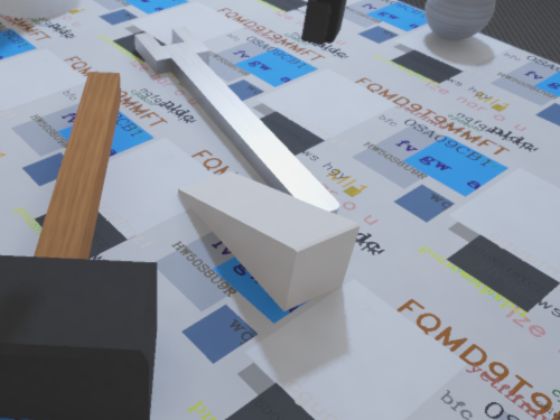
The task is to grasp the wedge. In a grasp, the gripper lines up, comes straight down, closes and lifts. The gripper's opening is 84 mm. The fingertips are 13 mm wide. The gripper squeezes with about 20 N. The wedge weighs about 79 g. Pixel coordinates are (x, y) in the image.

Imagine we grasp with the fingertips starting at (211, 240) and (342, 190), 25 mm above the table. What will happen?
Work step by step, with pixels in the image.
Way in: clear.
The fingers overlap it by 6 mm from their tips.
Width at the pads: 36 mm
Once gripped, the pads press on it head-on.
Weight: about 79 g
Center of mass: (273, 233), 1 mm horizontally from the middle of where it's gripped
The pads can hold that.
Answer: It's held firmly, and lifts cleanly.
